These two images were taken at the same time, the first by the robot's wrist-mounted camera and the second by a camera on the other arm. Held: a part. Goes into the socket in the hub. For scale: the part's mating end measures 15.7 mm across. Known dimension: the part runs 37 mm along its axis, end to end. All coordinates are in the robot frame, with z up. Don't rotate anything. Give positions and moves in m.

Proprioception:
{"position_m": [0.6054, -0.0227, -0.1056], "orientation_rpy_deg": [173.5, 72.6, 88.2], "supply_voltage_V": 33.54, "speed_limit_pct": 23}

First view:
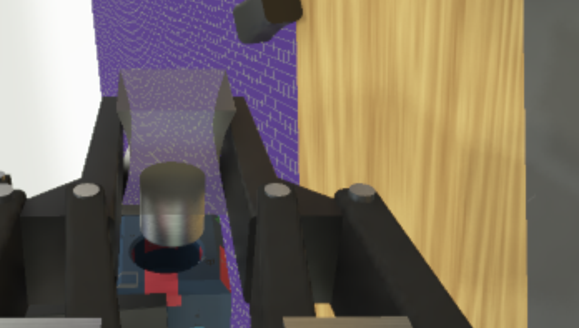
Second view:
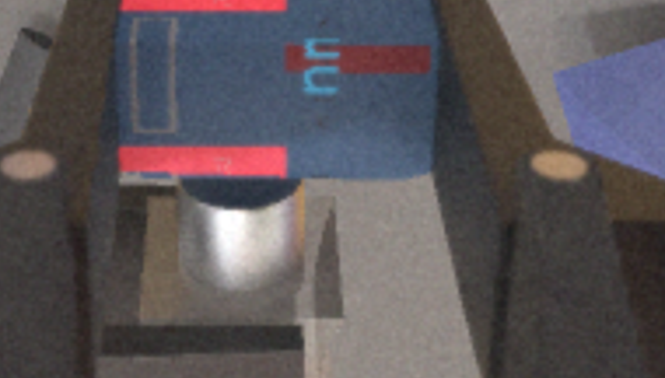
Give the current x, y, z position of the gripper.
[0.6054, -0.0227, -0.1056]
